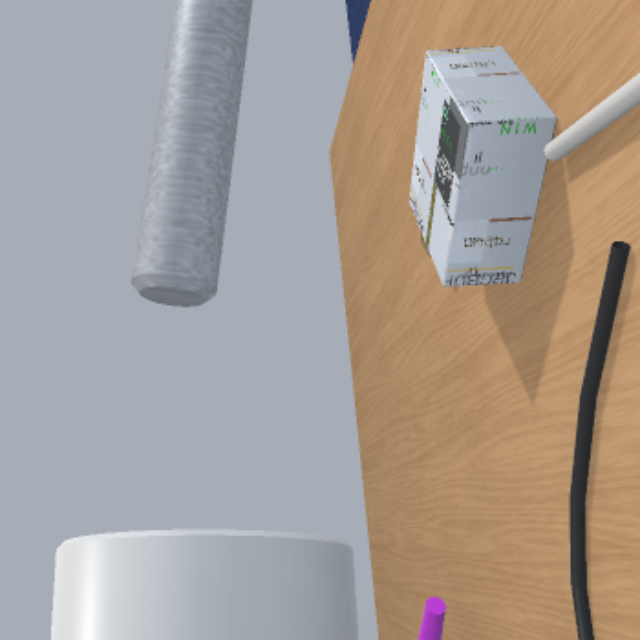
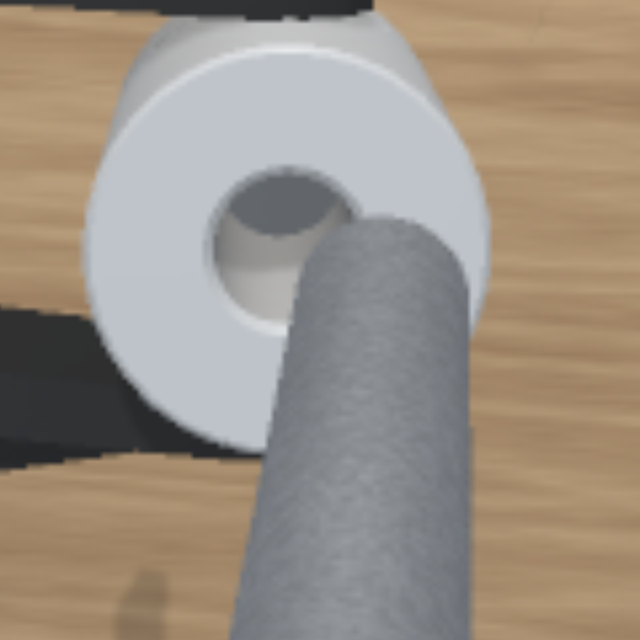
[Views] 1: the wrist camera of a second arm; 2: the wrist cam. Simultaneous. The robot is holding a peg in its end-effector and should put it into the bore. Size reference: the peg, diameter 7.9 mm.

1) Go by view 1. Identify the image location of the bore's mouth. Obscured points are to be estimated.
[204, 545]

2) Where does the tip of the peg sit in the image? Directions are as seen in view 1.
[172, 297]

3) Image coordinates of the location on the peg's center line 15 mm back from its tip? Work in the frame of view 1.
[193, 148]

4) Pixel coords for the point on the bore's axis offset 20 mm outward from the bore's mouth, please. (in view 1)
[204, 303]

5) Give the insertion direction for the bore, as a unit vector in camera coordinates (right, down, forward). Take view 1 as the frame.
[0.00, 0.93, -0.38]

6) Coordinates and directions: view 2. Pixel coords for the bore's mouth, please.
[287, 251]

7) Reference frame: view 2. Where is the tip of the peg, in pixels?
[383, 293]

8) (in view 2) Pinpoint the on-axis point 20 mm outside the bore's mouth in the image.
[297, 345]

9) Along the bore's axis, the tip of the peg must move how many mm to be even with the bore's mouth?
22.1 mm

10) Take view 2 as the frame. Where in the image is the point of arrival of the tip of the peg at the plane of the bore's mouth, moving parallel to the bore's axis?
[358, 198]

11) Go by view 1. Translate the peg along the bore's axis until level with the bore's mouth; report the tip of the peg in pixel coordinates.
[168, 550]

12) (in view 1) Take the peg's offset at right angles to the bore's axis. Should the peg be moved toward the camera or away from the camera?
toward the camera

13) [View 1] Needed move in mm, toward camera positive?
3.9 mm

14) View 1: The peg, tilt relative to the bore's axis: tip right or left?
Left

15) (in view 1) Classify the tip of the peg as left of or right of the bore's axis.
Left

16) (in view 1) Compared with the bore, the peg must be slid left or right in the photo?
Right

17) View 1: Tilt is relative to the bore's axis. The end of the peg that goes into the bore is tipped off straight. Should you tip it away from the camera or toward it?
toward

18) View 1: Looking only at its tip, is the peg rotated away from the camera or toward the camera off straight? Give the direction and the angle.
Away from the camera, 5°

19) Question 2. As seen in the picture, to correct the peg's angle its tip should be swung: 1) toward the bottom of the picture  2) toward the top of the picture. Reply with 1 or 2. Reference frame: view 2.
1

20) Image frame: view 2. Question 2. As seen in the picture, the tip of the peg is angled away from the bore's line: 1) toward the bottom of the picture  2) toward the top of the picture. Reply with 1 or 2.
2

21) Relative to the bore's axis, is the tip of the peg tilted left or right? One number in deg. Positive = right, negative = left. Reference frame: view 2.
5
